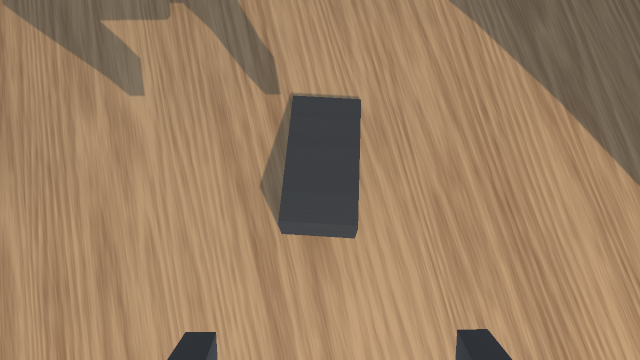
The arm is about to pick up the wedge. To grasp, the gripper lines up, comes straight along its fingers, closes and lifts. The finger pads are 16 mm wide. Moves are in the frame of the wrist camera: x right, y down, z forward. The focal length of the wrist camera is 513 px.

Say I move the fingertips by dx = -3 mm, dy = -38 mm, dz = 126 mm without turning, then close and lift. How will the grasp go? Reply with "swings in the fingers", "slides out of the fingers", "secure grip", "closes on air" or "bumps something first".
closes on air

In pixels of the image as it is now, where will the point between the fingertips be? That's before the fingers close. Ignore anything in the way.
(323, 200)

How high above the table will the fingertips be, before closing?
30 mm

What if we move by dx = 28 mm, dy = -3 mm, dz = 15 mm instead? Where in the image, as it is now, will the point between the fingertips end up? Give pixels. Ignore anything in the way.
(427, 329)

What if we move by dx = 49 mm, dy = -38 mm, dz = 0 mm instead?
(511, 220)

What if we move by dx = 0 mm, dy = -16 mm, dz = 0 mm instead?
(336, 298)

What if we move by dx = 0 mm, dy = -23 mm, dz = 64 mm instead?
(331, 245)

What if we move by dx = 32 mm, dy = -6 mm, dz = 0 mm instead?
(452, 336)

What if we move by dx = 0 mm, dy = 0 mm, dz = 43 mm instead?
(332, 315)
